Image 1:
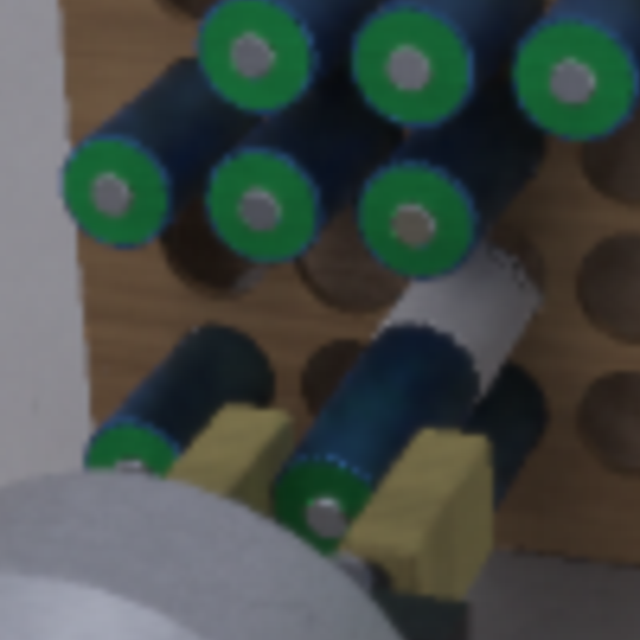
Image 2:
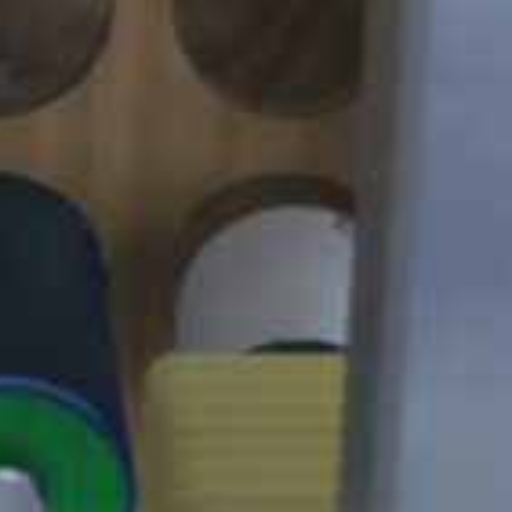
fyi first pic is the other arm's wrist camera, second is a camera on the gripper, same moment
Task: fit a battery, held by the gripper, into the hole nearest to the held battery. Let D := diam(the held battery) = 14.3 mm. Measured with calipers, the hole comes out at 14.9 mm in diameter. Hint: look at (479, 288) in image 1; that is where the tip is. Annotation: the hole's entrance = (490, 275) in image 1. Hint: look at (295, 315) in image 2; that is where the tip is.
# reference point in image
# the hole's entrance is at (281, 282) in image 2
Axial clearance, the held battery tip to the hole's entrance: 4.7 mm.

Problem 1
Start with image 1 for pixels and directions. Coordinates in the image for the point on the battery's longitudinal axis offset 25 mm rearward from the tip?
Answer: (409, 394)

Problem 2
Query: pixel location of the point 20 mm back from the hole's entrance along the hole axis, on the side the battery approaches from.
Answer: (441, 341)

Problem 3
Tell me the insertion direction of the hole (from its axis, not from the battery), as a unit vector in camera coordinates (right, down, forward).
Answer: [0.29, -0.38, 0.88]

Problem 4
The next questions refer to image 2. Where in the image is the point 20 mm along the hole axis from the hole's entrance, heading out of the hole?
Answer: (326, 428)

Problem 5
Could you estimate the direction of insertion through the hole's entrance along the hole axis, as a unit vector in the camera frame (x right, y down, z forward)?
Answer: [0.00, -0.36, 0.93]

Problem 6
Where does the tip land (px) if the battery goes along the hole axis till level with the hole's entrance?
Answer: (285, 283)

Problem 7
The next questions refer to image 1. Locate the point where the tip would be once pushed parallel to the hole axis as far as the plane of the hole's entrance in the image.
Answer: (490, 273)

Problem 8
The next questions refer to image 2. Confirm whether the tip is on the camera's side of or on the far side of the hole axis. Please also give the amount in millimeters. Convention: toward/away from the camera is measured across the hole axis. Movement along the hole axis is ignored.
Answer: 0 mm

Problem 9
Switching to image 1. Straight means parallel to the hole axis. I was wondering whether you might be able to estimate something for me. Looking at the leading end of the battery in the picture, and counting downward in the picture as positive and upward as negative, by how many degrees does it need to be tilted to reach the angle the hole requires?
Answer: +7°

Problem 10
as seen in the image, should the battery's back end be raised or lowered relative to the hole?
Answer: it should be raised.
